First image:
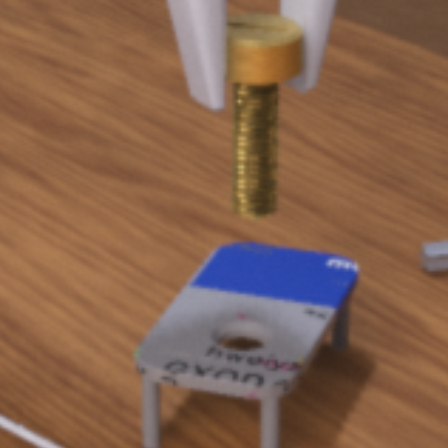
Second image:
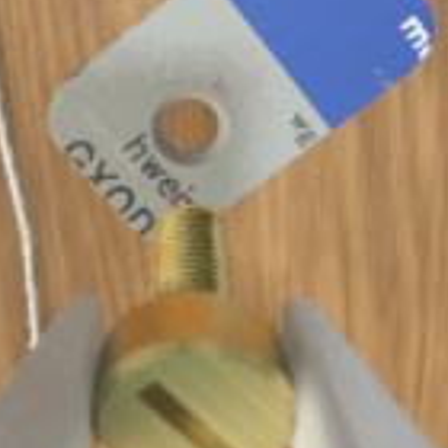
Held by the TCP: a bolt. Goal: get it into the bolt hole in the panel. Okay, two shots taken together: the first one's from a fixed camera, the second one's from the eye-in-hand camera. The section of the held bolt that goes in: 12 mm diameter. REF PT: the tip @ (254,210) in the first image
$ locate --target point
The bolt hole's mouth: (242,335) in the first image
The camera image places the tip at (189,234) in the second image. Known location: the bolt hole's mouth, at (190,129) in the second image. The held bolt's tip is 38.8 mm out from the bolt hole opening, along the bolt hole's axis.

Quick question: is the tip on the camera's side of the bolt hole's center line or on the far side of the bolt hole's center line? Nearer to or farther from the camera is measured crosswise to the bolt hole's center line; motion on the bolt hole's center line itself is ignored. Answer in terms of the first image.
camera's side

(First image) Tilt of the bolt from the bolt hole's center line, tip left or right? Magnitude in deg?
0 degrees

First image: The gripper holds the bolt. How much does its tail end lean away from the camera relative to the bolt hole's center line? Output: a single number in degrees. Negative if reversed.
0
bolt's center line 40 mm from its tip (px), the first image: (256,61)
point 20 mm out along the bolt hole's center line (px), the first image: (242,268)
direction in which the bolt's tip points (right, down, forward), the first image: [0.03, 0.89, 0.46]
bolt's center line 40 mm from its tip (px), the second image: (192,381)
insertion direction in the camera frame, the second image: [-0.01, -0.30, 0.95]
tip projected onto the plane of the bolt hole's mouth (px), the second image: (188,155)
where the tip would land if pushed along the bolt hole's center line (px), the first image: (252,344)

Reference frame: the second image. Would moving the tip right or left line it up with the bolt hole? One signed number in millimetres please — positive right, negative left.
1
